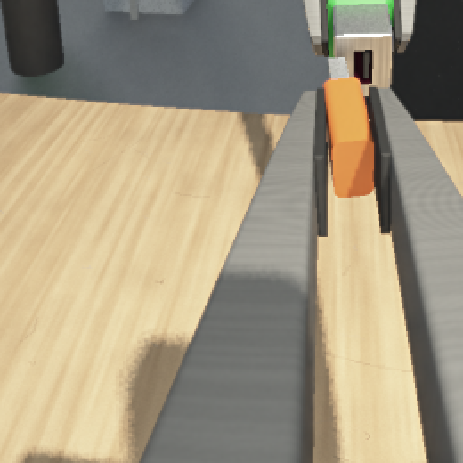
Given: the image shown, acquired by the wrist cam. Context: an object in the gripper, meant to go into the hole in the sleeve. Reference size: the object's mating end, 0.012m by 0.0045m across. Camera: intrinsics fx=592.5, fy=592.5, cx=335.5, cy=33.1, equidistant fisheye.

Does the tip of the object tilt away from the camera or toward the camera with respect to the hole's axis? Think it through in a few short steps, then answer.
Tip at (337, 75)
30 mm back along its center line: (351, 159)
If it were straight, that would be at (340, 169)
The difference has a component of 8.5 px toward the camera
At about 2.68 px/mm, that's 8.5 / 2.68 = 3.2 mm
Its tail end leans asin(3.2 / 30) = 6° that way, so its tip points away from the camera
Final answer: Away
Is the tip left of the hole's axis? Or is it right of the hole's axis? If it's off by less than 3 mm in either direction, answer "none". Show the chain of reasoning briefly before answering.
Tip at (337, 75), hole at (363, 67)
Gap along the axis ≈ 3.6 mm
Pushed straight in, it lands at (336, 65)
Its miss has a component of 26.3 px left
Scale that way ≈ 3.79 px/mm
Offset = 26.3 / 3.79 = 6.9 mm
Final answer: Left
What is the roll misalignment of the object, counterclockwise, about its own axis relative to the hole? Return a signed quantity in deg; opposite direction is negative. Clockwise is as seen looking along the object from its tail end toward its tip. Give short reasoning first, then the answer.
Across its tip, its midline runs from (328, 76) to (345, 74)
Matched to the hole, that would run from (328, 76) to (345, 74)
So it's rolled about 0°
Final answer: 0
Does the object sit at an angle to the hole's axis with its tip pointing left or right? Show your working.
Tip at (337, 75)
30 mm back along its center line: (351, 159)
If it were straight, that would be at (340, 169)
The difference has a component of 11.8 px right
At about 4.51 px/mm, that's 11.8 / 4.51 = 2.6 mm
Its tail end leans asin(2.6 / 30) = 5° that way, so its tip points left
Final answer: Left
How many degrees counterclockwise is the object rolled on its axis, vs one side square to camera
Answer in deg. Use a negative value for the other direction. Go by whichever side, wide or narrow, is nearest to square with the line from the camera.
-6
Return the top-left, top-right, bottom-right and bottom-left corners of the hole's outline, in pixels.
(353, 50), (373, 50), (372, 84), (353, 84)
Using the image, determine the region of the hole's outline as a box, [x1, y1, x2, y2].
[353, 50, 373, 84]
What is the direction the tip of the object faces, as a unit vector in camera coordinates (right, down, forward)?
[-0.11, -0.56, 0.82]
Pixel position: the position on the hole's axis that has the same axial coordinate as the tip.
(364, 77)
